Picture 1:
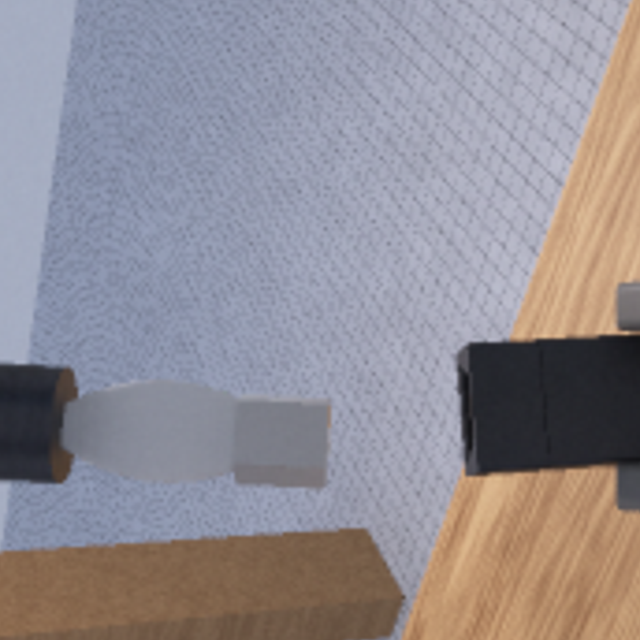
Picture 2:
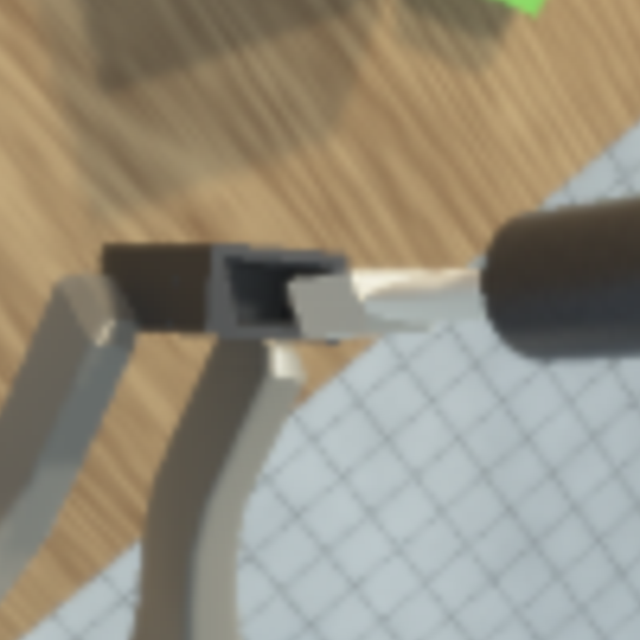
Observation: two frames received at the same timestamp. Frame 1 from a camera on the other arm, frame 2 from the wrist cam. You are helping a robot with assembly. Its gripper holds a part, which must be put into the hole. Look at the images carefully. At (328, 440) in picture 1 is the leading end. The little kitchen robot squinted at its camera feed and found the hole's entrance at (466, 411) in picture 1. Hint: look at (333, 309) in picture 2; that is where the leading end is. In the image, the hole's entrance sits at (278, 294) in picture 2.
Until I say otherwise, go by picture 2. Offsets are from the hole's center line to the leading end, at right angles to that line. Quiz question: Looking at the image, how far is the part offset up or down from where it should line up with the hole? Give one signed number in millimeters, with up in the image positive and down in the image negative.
-1.2 mm
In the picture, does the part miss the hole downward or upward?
It misses downward in the picture.
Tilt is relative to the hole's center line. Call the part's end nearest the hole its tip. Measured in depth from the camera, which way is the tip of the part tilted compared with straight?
Toward the camera
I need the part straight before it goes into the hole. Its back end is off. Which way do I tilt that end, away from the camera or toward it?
Toward the camera.
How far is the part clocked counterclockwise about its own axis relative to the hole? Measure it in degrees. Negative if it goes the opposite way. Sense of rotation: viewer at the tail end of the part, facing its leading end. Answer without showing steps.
5
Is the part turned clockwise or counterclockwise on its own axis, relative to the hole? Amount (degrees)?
Counterclockwise, 5°
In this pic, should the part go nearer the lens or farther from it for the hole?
Farther
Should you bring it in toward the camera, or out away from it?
Out away from it
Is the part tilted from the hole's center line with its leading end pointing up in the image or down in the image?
Down
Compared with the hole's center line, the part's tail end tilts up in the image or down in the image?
Up
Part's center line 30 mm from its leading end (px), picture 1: (46, 424)
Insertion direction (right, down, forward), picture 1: [0.99, -0.06, 0.15]
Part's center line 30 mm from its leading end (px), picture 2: (559, 284)
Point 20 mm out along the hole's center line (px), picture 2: (381, 297)
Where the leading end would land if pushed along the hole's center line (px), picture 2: (256, 305)
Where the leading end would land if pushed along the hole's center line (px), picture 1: (469, 430)
